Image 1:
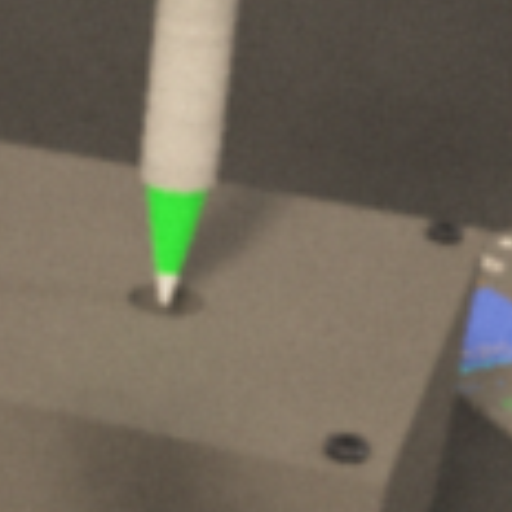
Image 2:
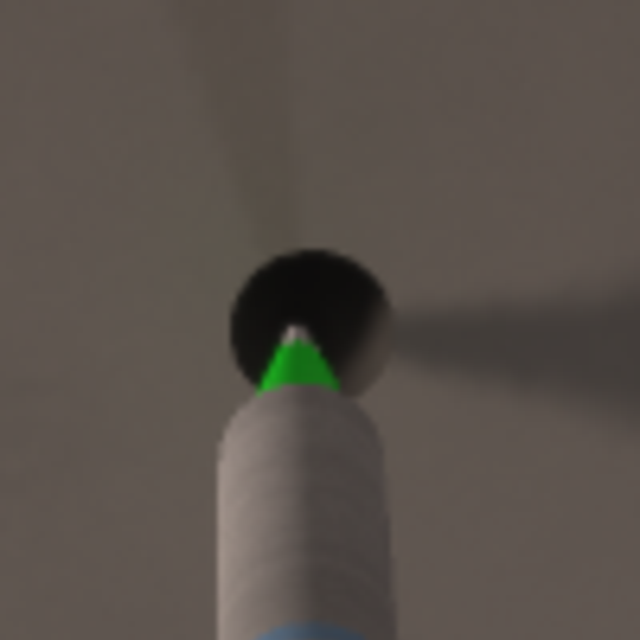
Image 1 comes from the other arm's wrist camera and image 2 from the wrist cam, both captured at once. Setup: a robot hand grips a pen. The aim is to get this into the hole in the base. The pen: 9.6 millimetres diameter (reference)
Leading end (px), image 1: [164, 301]
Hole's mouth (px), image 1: [166, 299]
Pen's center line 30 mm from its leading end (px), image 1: [187, 87]
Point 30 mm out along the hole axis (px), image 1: [193, 86]
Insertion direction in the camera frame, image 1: [-0.03, 0.87, 0.49]
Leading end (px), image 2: [297, 332]
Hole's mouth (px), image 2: [312, 331]
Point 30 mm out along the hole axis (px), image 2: [322, 570]
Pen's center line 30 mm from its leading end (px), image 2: [305, 563]
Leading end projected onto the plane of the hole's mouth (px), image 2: [297, 331]
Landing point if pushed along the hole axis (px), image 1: [164, 302]
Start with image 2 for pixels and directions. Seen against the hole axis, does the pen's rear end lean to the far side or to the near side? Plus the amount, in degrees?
Near side, 1°
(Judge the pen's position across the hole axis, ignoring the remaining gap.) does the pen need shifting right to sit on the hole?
yes
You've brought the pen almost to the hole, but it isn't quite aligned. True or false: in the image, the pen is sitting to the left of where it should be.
True
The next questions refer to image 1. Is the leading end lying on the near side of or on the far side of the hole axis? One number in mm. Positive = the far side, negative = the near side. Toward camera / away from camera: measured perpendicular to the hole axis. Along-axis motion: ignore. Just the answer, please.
-0.9
